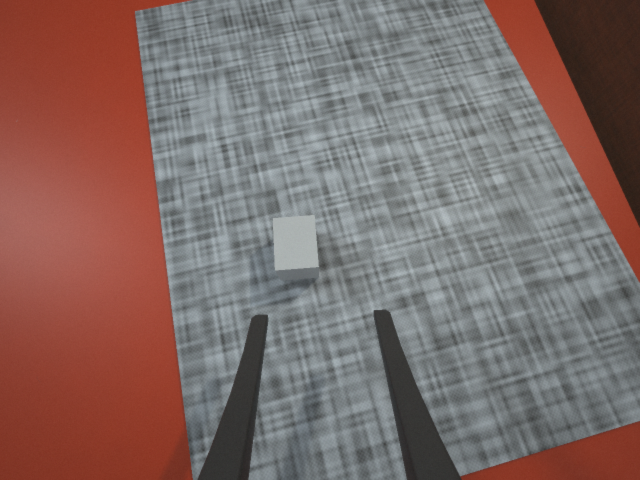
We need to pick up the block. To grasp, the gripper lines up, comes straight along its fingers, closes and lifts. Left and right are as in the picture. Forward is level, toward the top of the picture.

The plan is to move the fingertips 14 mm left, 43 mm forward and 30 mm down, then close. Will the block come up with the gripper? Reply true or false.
true

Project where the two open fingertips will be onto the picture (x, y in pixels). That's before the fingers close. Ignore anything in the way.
(254, 241) and (335, 237)

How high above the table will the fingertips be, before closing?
15 mm
